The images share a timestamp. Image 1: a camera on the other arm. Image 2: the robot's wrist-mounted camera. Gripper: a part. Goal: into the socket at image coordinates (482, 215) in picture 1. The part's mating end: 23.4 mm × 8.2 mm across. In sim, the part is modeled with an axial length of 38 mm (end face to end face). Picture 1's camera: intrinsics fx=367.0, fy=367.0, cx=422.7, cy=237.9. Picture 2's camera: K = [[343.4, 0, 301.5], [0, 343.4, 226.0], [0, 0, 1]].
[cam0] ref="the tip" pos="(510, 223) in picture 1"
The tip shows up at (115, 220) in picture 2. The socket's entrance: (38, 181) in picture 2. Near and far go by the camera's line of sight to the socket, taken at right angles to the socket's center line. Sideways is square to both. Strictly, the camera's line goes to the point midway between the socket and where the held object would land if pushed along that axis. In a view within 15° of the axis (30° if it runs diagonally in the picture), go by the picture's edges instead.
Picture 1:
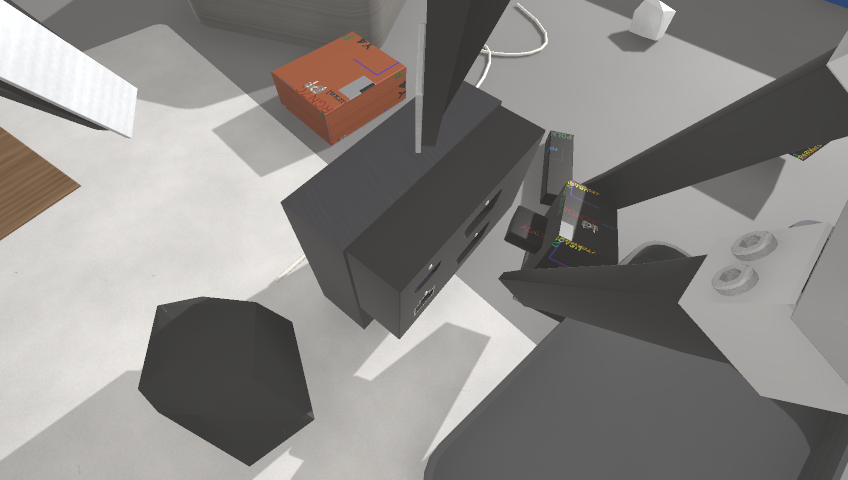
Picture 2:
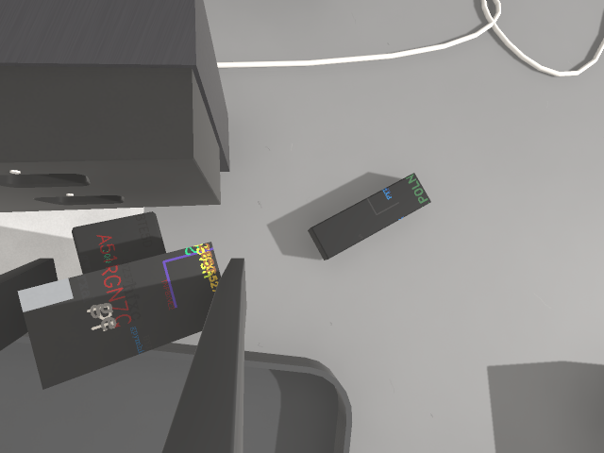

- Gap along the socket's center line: 9 mm
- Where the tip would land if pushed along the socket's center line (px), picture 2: (115, 191)
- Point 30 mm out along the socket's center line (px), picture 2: (33, 292)

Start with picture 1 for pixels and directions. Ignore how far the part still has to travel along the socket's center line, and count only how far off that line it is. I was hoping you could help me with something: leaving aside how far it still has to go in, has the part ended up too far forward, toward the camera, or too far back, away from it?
back

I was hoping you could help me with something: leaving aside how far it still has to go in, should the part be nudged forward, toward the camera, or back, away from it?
forward
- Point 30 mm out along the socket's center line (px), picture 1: (545, 256)
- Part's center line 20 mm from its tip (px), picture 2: (131, 282)

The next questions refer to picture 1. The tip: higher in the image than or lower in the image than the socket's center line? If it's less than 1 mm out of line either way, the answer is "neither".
Higher

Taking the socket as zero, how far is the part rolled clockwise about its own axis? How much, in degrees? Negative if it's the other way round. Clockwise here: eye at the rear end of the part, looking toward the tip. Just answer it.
19

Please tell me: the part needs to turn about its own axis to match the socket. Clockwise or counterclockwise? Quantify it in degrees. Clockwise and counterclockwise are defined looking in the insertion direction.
19 degrees counterclockwise
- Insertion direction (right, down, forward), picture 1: [-0.78, -0.56, 0.28]
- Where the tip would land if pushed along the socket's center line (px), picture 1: (493, 212)
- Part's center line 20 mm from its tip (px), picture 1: (551, 242)

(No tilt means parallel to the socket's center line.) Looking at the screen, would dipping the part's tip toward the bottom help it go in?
No
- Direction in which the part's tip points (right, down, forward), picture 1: [-0.89, -0.44, 0.11]

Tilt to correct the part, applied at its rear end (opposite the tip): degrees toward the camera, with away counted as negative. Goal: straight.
11°

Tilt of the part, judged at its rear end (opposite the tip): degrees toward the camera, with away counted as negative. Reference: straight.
-11°
